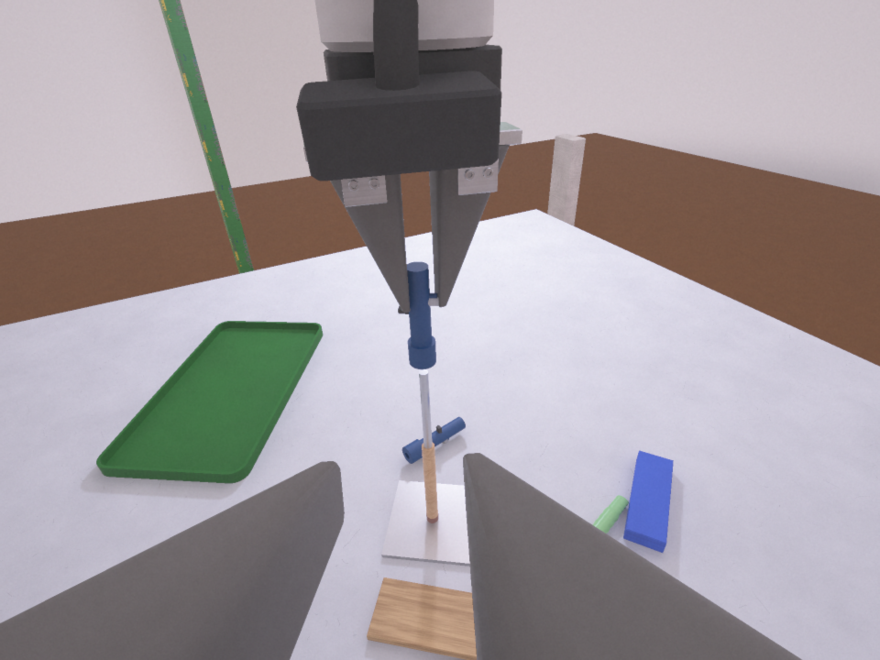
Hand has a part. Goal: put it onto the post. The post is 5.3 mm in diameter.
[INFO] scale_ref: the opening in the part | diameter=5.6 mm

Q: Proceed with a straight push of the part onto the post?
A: Yes. It's lined up and straight, so push it straight on.
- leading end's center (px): (422, 361)
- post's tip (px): (423, 371)
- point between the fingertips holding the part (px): (422, 305)
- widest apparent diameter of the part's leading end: 27 px
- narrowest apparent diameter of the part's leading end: 16 px
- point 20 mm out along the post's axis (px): (421, 342)
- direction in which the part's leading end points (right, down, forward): [0.03, 0.84, 0.55]
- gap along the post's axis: 7.3 mm
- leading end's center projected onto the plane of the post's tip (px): (423, 371)
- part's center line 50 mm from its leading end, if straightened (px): (417, 280)
